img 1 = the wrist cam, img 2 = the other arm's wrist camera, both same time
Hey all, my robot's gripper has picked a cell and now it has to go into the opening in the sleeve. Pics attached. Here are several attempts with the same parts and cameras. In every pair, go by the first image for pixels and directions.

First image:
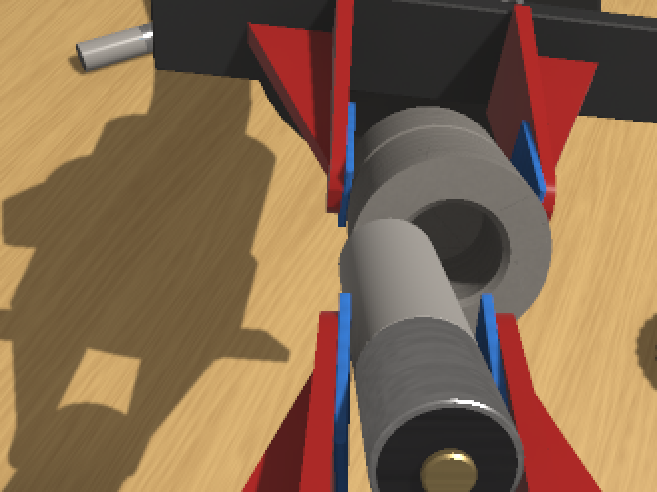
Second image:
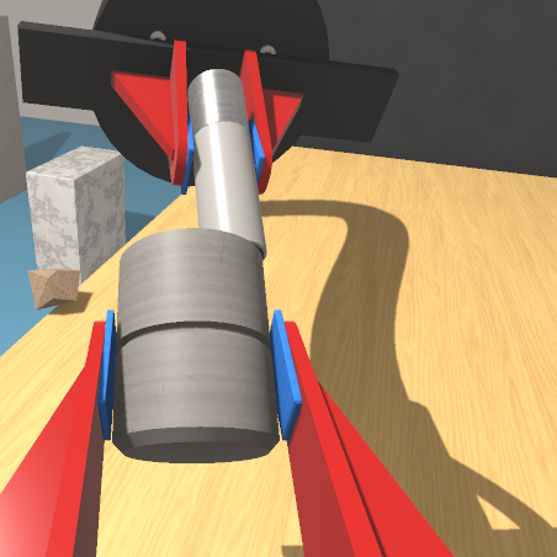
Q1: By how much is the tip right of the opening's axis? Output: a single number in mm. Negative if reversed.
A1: -9

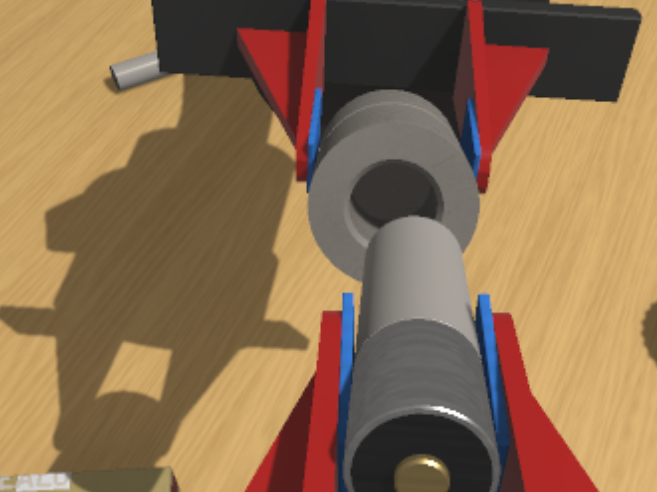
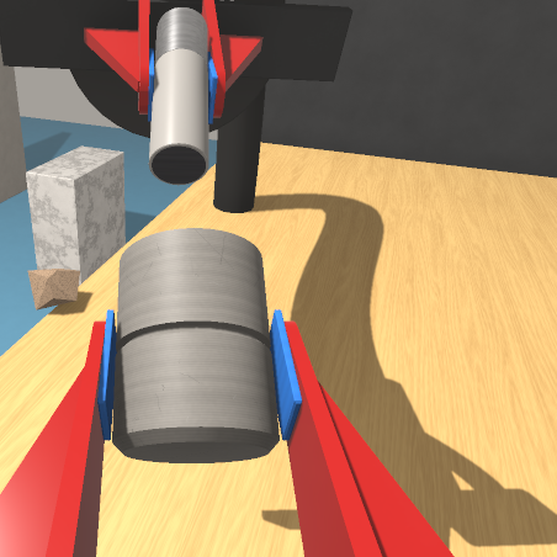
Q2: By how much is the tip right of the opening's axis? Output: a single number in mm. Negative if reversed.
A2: 2
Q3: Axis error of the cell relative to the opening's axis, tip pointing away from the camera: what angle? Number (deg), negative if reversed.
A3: -2

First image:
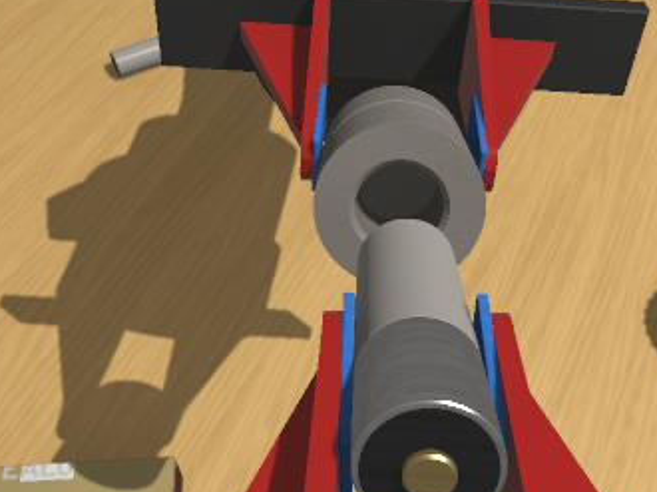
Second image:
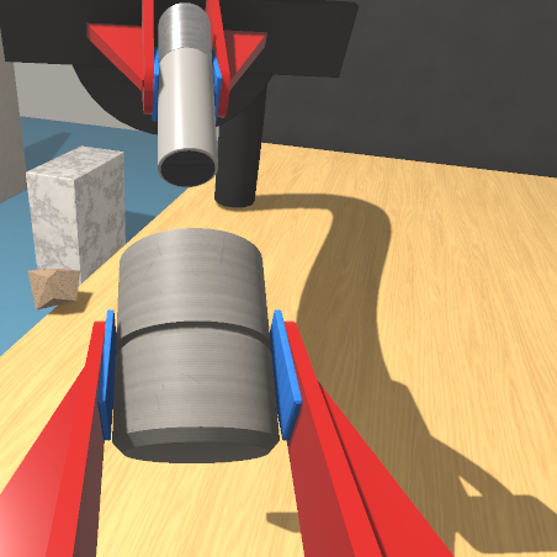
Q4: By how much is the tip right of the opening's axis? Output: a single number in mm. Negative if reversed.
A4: 0
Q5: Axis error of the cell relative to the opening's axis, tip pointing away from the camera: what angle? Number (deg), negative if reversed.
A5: 0

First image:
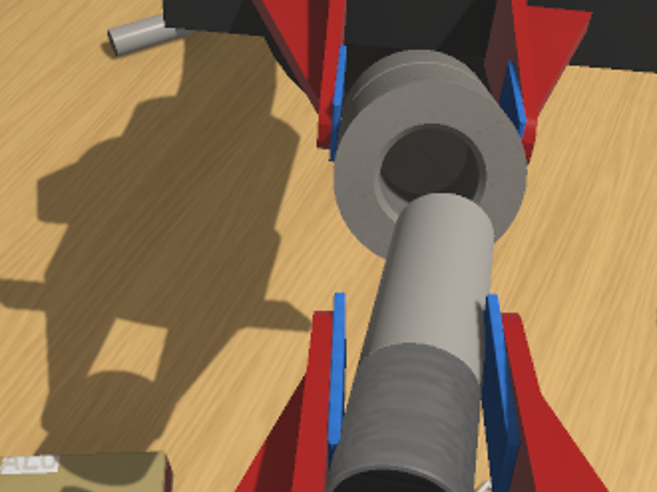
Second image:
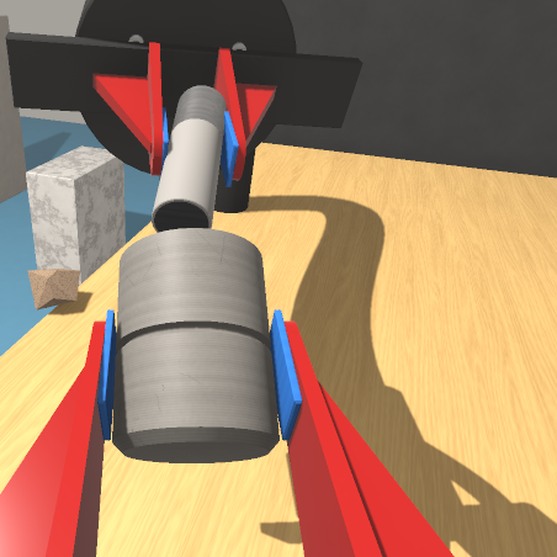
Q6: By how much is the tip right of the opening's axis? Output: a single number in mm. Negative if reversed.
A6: 0
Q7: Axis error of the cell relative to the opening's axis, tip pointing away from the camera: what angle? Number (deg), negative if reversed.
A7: -10
